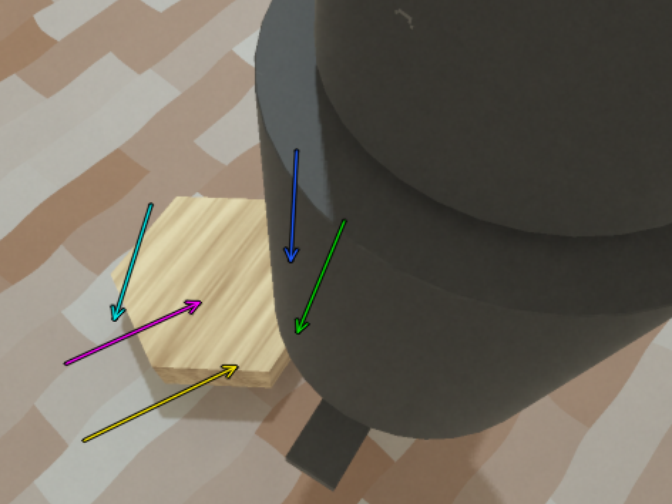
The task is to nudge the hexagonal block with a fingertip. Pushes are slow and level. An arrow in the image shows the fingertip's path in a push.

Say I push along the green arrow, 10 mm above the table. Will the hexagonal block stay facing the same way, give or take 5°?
No.
